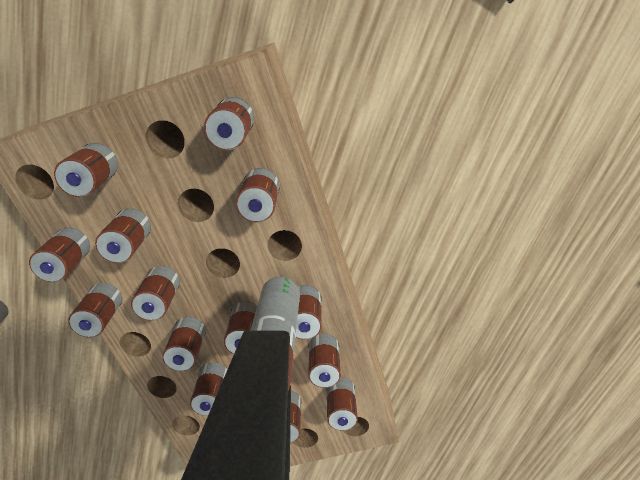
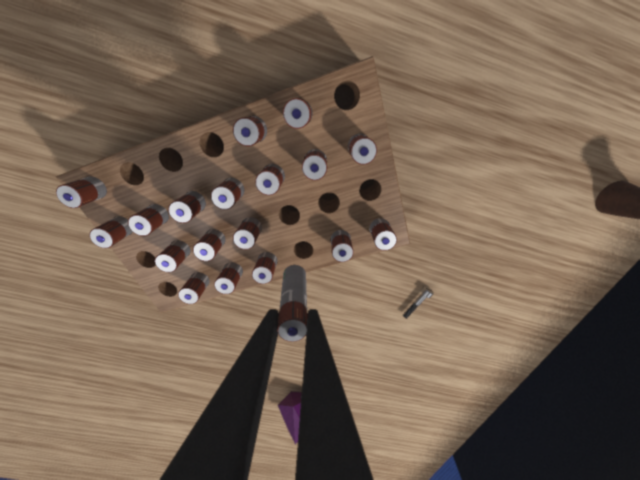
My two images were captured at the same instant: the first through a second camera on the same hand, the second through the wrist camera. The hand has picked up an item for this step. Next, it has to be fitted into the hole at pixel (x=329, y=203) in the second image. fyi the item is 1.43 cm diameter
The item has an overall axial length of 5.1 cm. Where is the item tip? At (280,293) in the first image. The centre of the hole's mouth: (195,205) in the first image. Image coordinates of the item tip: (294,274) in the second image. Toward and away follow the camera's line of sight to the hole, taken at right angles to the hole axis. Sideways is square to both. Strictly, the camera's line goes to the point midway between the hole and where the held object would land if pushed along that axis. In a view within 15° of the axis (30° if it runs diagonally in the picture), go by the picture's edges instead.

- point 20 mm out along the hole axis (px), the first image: (183,226)
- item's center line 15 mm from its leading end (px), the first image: (276,315)
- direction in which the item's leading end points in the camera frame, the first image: [0.01, -0.38, 0.93]
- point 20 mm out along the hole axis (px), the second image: (329,213)
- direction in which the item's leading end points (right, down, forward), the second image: [-0.08, -0.44, 0.90]
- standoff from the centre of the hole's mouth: 32 mm
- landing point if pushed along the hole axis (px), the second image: (298,250)
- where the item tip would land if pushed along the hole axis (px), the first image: (285,253)
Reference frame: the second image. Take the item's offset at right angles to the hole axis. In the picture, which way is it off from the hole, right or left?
left
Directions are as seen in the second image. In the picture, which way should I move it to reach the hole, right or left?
right
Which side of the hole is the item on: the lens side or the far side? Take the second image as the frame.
the far side
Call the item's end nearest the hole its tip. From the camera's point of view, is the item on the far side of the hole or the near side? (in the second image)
The far side
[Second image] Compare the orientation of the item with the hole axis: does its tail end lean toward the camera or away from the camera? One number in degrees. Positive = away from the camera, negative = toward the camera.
-2
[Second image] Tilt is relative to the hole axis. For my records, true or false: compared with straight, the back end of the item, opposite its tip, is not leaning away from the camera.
True
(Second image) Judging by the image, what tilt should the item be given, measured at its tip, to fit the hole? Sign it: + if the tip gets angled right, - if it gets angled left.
4°
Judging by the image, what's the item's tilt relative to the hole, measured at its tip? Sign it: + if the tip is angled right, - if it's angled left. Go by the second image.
-4°
